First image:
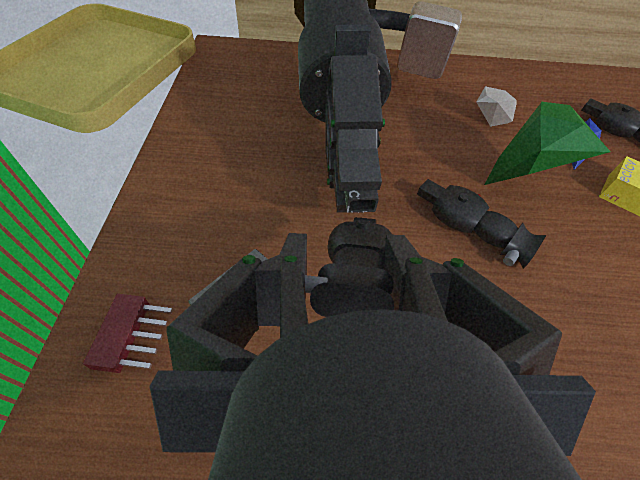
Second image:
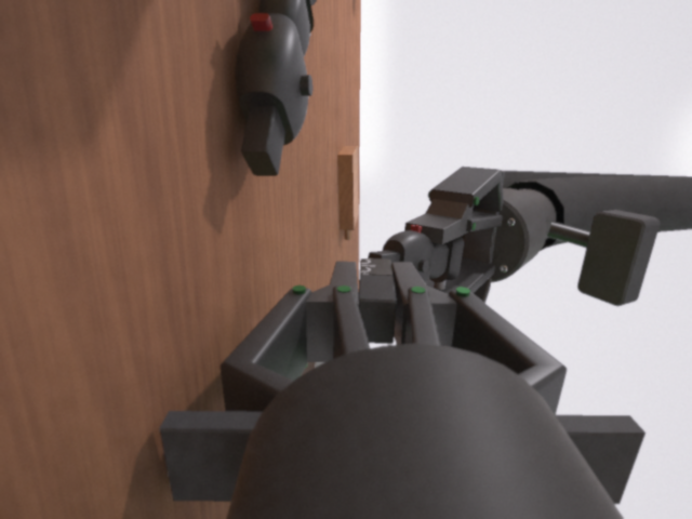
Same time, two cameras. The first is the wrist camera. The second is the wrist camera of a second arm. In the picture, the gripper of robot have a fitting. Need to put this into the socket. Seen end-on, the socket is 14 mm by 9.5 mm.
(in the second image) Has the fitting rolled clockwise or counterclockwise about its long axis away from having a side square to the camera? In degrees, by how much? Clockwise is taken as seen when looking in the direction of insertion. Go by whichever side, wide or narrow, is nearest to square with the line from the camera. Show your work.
Across its tip, its midline runs from (372, 278) to (375, 253)
Square to the camera, that would run from (375, 279) to (371, 253)
So it's rolled about 17° counterclockwise
=> Counterclockwise, 17°
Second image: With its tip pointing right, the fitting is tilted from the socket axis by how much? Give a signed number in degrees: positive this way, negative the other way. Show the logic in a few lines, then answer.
Tip at (373, 266)
50 mm back along its center line: (423, 259)
If it were straight, that would be at (372, 233)
The difference has a component of 49.5 px right
At about 1.76 px/mm, that's 49.5 / 1.76 = 28.1 mm
Its tail end leans asin(28.1 / 50) = 34° that way, so its tip points left
=> -34
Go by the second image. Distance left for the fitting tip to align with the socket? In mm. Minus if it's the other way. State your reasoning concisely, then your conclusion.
Tip at (373, 266), socket at (374, 277)
Gap along the axis ≈ 13.2 mm
Pushed straight in, it lands at (373, 277)
Its miss has a component of 1.0 px left
Scale that way ≈ 2.29 px/mm
Offset = 1.0 / 2.29 = 0.4 mm
=> -0.4
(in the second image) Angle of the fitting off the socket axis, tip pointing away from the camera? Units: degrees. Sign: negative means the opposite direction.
-18
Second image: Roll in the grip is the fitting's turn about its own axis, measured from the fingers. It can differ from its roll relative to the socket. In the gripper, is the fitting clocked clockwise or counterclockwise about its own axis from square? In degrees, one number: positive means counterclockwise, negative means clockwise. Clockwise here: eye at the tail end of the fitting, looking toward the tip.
-2
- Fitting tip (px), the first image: (364, 224)
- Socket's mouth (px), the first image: (362, 205)
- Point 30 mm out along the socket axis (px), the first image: (368, 249)
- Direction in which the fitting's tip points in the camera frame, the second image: [-0.62, 0.06, -0.78]
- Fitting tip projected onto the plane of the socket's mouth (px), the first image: (362, 206)
